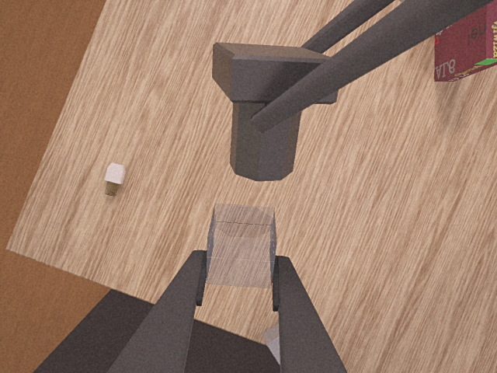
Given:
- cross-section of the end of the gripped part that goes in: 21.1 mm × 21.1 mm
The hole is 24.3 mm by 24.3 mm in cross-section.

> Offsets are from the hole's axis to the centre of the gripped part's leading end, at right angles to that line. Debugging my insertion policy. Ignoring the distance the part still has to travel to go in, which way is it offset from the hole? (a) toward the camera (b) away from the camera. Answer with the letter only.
a
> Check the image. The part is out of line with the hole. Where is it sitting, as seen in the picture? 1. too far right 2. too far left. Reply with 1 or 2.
1
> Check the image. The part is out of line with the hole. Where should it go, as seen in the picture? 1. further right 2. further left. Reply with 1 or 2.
2
